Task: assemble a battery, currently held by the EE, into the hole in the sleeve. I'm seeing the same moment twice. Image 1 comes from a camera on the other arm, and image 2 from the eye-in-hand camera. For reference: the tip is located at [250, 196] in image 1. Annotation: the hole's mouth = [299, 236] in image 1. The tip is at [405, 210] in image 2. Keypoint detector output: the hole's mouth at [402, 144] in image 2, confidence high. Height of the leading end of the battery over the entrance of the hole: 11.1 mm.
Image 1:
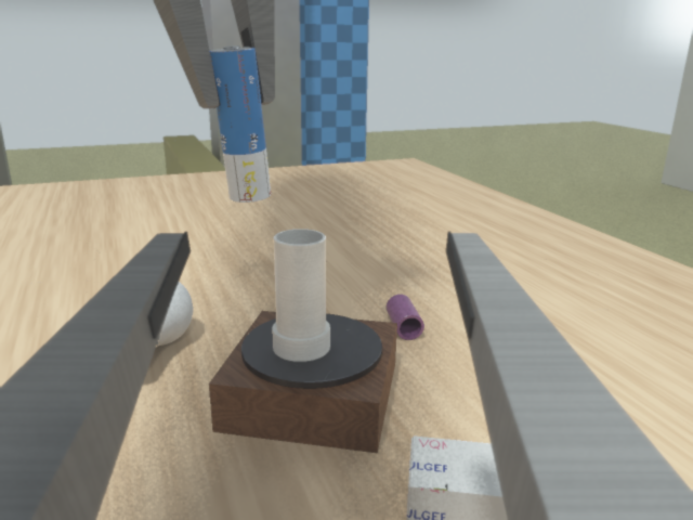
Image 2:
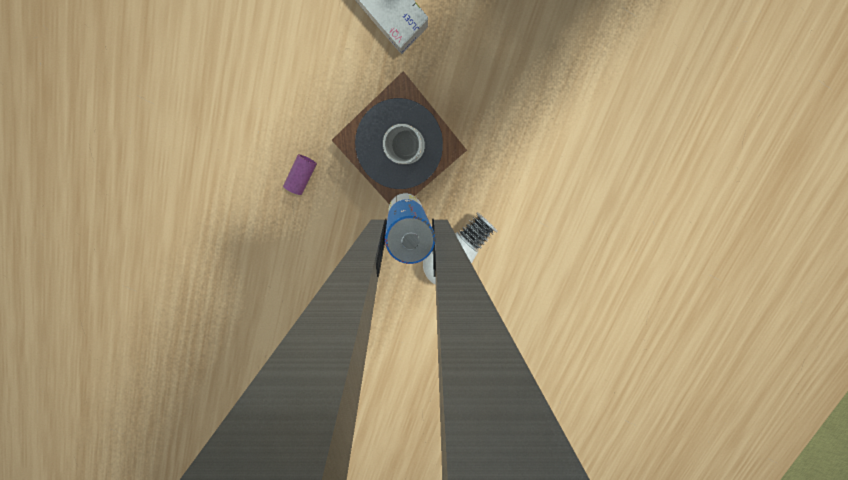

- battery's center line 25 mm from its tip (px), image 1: [244, 147]
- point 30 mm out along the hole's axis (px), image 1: [298, 172]
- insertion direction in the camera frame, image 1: [-0.01, 0.94, 0.35]
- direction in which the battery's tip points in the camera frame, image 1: [0.06, 0.91, 0.40]
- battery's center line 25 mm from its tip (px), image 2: [406, 218]
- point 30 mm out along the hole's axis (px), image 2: [398, 143]
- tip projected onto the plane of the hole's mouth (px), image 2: [406, 207]
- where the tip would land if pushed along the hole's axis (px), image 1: [251, 217]

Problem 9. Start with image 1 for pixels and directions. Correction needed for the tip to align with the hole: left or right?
right

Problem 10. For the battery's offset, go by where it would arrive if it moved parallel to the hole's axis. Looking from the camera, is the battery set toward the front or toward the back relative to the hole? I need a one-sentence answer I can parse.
It is set toward the back.

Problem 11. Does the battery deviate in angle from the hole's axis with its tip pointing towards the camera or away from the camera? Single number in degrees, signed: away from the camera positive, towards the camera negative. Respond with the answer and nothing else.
+3

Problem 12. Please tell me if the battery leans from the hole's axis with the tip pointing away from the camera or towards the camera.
away

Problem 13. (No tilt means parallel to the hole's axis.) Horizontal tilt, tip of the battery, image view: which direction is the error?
Right
